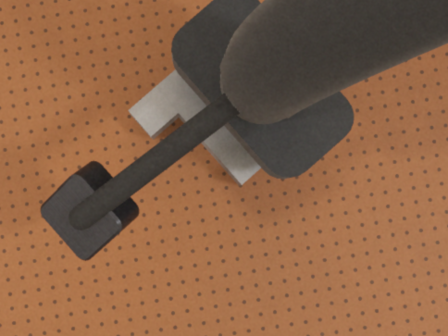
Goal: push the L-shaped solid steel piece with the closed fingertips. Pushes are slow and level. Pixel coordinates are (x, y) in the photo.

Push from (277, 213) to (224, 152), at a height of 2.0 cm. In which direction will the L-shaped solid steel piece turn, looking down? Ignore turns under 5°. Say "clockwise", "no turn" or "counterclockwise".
no turn
